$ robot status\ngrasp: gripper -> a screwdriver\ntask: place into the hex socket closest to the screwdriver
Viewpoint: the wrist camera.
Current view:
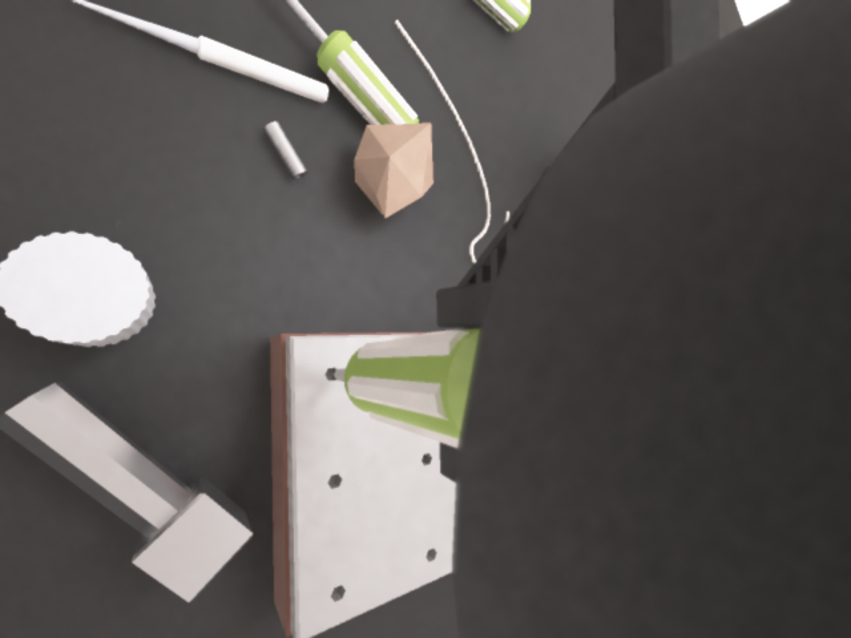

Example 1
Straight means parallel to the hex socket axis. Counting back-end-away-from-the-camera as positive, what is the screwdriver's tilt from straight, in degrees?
-2 degrees
